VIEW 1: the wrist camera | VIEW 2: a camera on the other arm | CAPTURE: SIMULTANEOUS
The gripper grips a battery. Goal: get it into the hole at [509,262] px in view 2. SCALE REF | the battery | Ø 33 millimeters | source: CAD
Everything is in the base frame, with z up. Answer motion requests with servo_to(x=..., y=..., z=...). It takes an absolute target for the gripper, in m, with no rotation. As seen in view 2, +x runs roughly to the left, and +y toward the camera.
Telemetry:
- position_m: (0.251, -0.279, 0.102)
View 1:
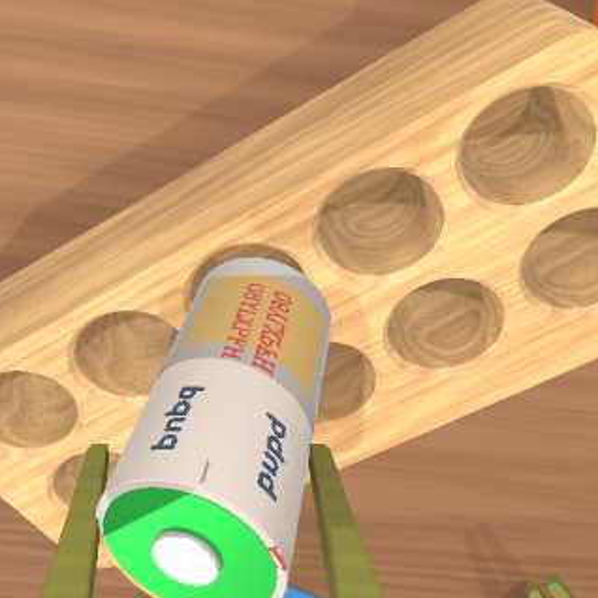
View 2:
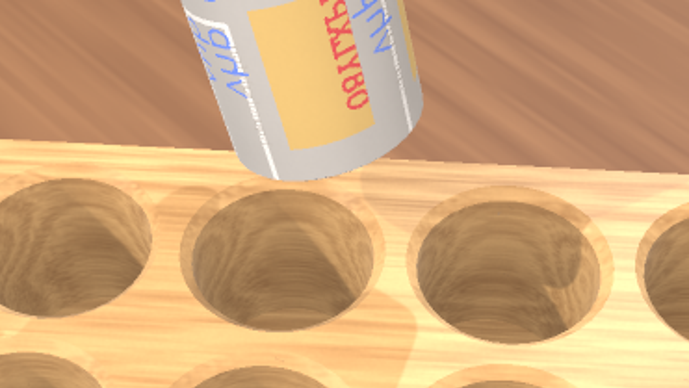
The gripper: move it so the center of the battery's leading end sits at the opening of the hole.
servo_to(x=0.218, y=-0.269, z=0.081)

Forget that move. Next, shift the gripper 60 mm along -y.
servo_to(x=0.251, y=-0.339, z=0.102)
